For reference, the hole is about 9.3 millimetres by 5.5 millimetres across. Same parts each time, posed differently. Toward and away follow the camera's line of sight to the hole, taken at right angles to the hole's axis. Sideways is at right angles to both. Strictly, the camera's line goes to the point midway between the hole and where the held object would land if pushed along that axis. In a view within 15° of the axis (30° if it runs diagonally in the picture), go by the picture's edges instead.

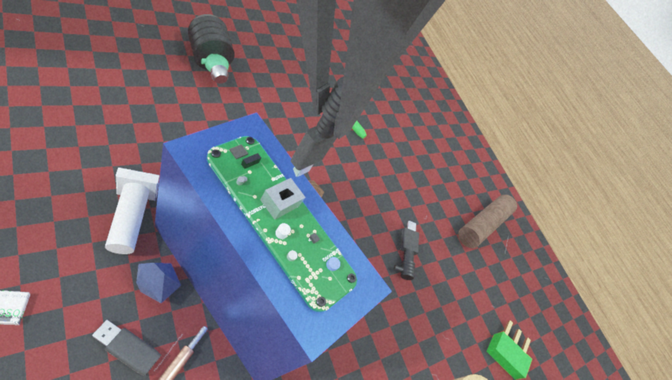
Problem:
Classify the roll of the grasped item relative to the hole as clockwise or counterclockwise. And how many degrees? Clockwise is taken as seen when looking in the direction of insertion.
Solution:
0°

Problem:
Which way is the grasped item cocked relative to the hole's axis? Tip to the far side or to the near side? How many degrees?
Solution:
0°
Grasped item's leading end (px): [300, 170]
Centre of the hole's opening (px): [285, 193]
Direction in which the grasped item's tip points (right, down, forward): [-0.40, 0.49, 0.77]

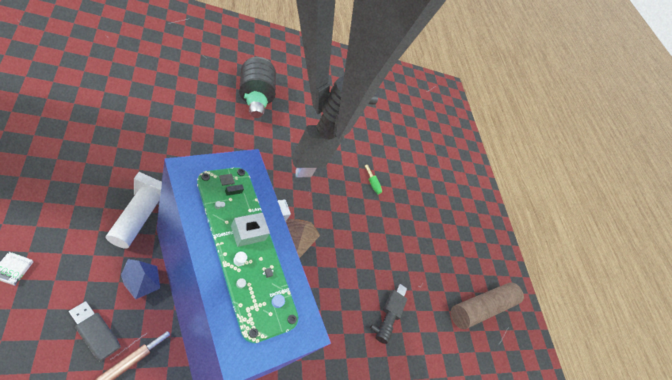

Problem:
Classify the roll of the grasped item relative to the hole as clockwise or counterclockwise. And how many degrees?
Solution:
Clockwise, 7°

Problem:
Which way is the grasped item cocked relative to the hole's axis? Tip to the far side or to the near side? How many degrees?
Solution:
0°
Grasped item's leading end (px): [302, 173]
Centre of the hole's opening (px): [252, 225]
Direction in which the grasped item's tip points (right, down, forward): [-0.37, 0.52, 0.77]

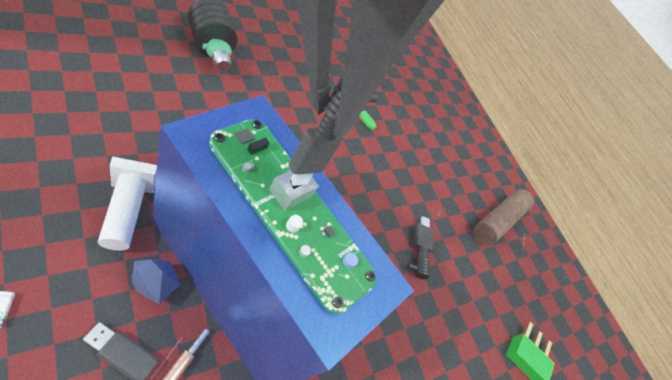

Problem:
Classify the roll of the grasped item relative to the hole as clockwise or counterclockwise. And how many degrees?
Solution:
Clockwise, 17°

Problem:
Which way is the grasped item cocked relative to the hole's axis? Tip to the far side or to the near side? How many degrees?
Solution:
Near side, 9°
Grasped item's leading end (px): [297, 181]
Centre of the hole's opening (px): [297, 181]
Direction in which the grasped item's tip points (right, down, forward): [-0.43, 0.61, 0.66]

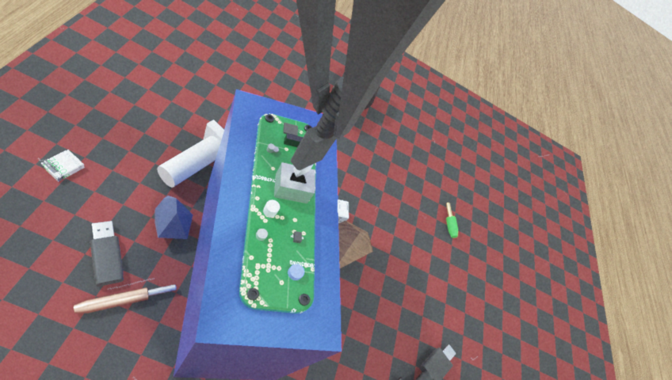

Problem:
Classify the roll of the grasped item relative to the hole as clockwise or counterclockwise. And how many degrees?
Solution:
Counterclockwise, 40°

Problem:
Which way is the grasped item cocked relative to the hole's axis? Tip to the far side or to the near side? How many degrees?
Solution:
0°
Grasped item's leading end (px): [300, 170]
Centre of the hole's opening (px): [298, 177]
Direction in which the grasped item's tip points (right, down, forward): [-0.40, 0.49, 0.77]

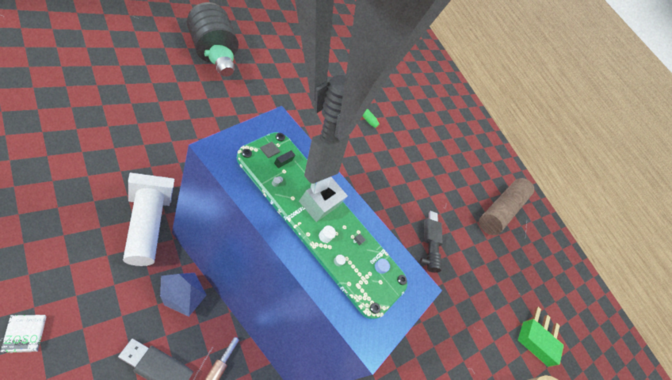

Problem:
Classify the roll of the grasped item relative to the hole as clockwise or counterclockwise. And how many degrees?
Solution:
Clockwise, 11°

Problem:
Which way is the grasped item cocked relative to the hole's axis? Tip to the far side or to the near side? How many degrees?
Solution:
Near side, 3°
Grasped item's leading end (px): [318, 188]
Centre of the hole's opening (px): [327, 193]
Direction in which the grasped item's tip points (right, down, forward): [-0.20, 0.67, 0.72]

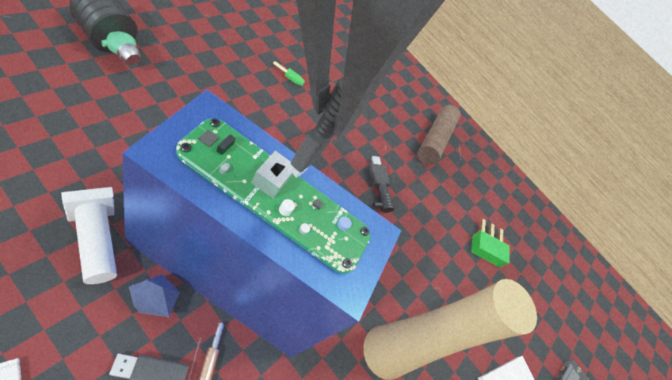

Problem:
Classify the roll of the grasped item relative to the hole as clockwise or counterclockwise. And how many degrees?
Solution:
Clockwise, 8°

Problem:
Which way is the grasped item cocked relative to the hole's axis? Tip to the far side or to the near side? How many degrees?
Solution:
Near side, 1°
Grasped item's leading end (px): [298, 170]
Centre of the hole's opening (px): [277, 168]
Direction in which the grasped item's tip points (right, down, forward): [-0.42, 0.50, 0.76]

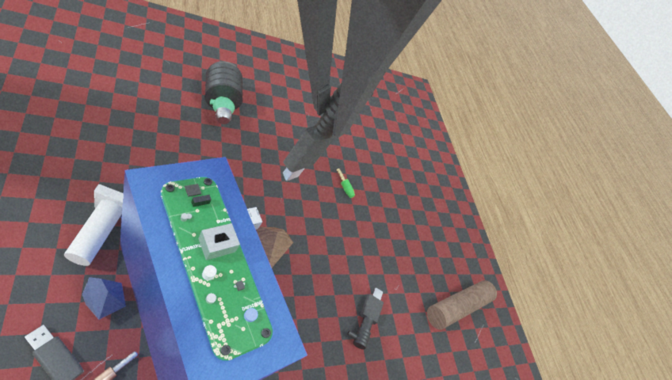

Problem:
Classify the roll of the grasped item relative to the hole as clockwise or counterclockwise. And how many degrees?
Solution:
Counterclockwise, 13°

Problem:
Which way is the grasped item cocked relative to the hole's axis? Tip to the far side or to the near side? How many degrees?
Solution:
Near side, 7°
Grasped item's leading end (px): [289, 175]
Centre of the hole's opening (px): [221, 237]
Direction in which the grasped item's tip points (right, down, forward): [-0.52, 0.56, 0.65]

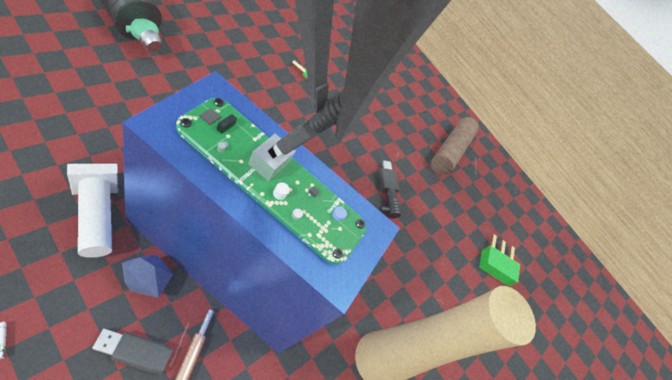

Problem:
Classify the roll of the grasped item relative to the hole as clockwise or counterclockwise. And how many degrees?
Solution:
Clockwise, 2°

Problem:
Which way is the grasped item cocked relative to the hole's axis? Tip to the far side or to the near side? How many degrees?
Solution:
Far side, 6°
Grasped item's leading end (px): [279, 148]
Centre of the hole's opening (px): [274, 151]
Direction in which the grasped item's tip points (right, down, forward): [-0.62, 0.26, 0.74]
